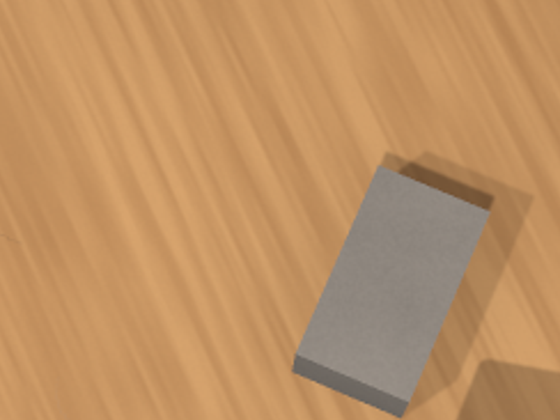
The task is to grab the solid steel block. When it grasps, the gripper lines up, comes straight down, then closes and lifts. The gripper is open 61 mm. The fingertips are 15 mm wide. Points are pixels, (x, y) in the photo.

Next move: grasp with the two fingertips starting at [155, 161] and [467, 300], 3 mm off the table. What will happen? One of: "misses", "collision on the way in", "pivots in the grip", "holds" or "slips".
holds
